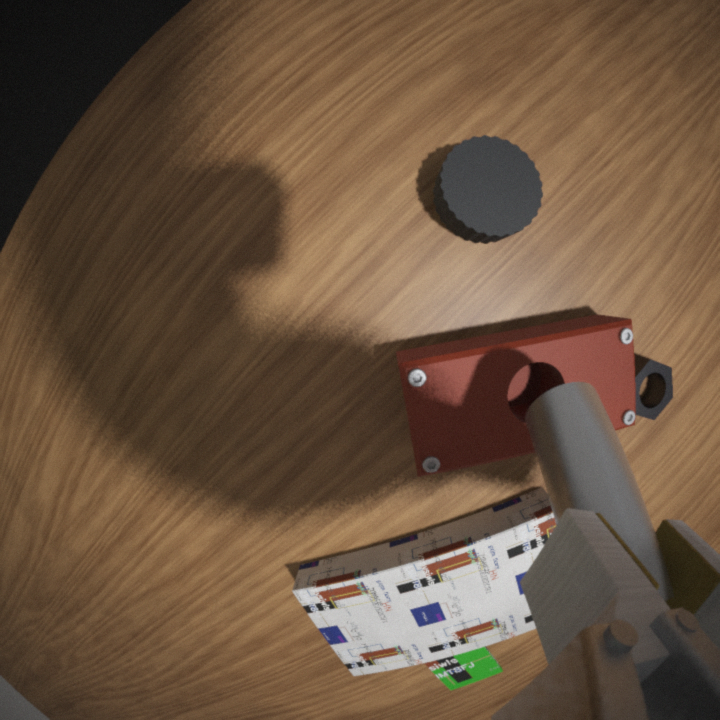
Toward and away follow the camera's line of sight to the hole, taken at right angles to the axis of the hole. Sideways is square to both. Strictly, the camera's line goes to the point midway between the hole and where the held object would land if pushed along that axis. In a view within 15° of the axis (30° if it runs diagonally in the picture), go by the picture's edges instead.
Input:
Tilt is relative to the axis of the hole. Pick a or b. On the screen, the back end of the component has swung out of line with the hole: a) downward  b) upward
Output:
a
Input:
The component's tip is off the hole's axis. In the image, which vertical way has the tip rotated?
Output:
Up
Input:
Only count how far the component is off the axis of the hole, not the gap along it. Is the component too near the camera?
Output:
Yes
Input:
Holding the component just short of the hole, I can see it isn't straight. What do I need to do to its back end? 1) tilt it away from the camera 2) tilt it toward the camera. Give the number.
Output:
2
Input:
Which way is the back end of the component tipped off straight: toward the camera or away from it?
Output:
The back end is tipped away from the camera.
